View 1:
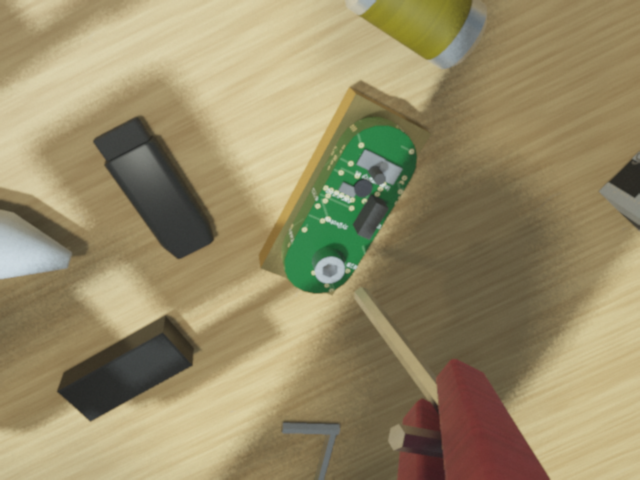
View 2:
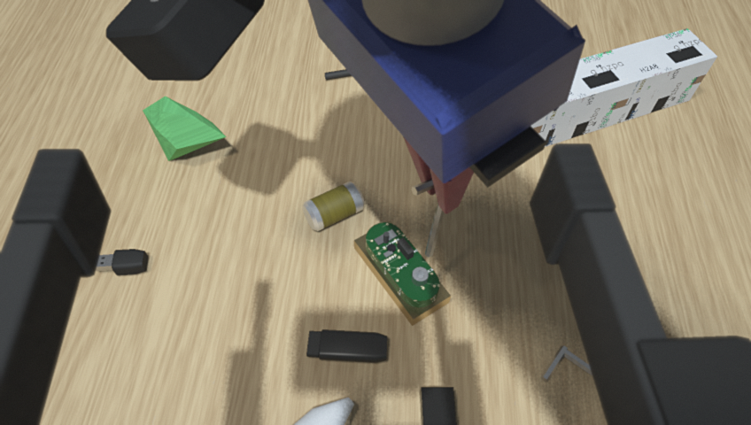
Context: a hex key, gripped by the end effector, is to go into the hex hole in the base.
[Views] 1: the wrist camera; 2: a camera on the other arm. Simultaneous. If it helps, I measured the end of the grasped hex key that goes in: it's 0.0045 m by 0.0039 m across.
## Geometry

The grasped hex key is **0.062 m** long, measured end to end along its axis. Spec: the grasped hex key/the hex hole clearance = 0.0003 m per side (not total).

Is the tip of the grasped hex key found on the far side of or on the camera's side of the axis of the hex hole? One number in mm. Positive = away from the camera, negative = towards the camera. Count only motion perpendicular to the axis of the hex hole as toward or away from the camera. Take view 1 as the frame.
2.8
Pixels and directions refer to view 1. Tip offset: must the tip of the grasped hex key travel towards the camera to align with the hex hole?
Yes
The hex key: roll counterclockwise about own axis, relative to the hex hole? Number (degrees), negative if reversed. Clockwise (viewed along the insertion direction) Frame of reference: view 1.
0
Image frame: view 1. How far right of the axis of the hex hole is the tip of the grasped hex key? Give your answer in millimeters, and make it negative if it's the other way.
5.9
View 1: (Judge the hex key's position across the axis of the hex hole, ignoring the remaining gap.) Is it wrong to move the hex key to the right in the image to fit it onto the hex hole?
Yes
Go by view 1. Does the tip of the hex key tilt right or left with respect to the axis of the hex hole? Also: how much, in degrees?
Left, 9°
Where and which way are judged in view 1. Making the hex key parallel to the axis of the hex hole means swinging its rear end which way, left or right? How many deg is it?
Left, 9°
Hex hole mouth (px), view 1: [329, 270]
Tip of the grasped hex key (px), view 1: [360, 293]
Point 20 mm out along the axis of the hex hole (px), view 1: [343, 308]
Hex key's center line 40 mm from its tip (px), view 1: [430, 386]
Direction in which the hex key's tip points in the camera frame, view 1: [-0.32, -0.43, 0.84]
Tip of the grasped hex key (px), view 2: [428, 254]
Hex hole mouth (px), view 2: [420, 274]
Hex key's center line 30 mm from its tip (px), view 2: [438, 217]
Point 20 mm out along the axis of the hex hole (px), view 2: [423, 256]
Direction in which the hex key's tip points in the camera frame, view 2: [-0.10, 0.68, 0.73]
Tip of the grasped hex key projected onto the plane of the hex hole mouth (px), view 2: [426, 265]
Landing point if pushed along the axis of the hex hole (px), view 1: [351, 270]
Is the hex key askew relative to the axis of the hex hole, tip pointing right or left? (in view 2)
Left
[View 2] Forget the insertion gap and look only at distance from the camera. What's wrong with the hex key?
Too far from the camera.
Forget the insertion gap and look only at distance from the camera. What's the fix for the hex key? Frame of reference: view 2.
Move it toward the camera.
